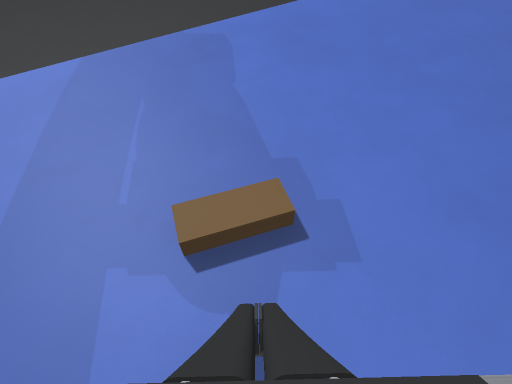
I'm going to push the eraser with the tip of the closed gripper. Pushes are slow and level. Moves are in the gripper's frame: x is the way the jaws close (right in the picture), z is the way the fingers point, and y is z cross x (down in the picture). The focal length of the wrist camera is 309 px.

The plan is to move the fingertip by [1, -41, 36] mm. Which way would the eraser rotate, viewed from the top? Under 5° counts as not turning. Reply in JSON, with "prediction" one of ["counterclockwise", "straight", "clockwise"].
{"prediction": "counterclockwise"}

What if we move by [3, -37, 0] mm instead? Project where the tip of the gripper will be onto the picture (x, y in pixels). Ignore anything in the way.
[264, 231]

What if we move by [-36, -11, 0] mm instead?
[171, 296]

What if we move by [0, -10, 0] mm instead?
[257, 297]

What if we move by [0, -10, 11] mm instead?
[257, 287]
